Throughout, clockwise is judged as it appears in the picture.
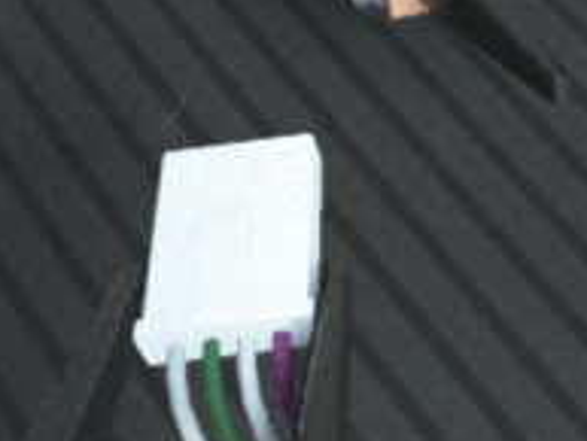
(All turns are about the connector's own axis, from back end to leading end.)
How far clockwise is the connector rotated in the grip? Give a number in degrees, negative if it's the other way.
-6.9
